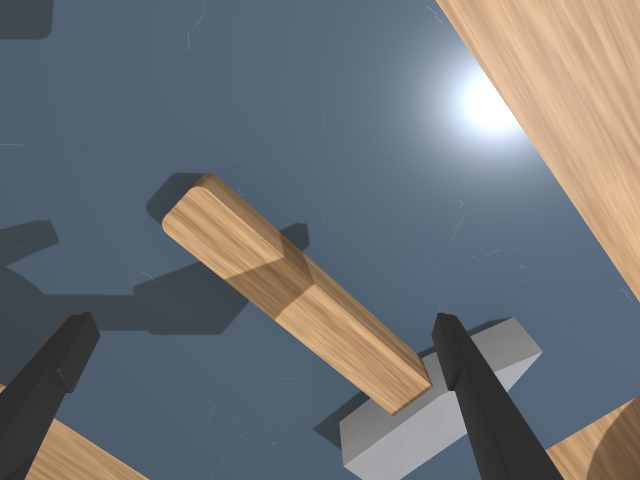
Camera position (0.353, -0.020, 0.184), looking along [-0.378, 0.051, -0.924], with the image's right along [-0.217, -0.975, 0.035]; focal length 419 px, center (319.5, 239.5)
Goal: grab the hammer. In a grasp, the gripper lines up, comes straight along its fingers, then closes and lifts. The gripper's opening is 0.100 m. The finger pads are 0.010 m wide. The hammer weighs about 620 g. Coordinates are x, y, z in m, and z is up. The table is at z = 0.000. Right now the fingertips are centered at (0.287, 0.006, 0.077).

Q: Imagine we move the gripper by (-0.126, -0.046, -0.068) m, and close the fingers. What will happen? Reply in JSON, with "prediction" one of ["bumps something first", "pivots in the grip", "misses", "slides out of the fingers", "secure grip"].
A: {"prediction": "pivots in the grip"}
